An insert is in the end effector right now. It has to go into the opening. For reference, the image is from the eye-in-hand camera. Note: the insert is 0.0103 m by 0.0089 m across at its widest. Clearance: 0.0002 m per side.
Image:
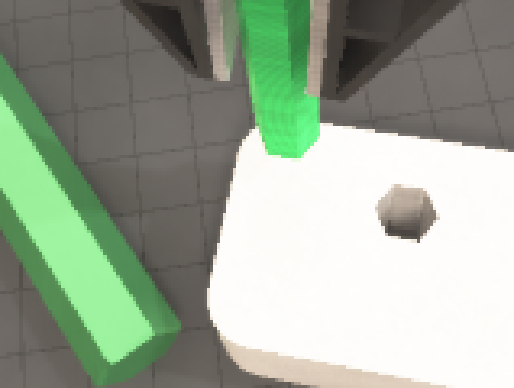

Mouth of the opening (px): (406, 212)
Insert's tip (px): (288, 132)
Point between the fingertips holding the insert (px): (272, 62)
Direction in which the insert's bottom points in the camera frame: [0.10, 0.47, 0.88]
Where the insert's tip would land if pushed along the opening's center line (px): (291, 158)
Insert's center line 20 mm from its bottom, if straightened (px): (282, 76)

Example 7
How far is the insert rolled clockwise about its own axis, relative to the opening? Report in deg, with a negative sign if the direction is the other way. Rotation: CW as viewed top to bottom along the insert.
0

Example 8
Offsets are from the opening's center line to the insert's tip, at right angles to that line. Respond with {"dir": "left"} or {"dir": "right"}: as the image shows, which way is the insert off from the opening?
{"dir": "left"}

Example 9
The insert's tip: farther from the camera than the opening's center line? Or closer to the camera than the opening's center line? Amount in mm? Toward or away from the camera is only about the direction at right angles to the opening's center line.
8.8 mm farther
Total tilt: 0 deg
